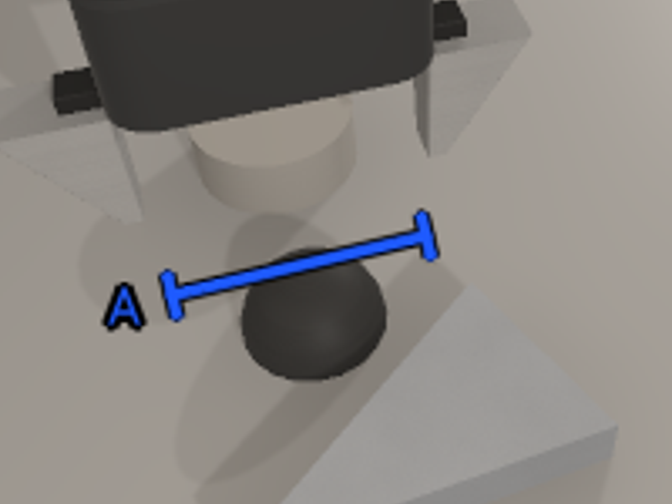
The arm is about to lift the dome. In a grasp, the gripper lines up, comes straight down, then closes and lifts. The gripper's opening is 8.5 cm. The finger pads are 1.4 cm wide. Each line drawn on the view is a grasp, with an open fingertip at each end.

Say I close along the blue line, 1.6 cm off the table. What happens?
It slips out of the fingers as they lift.
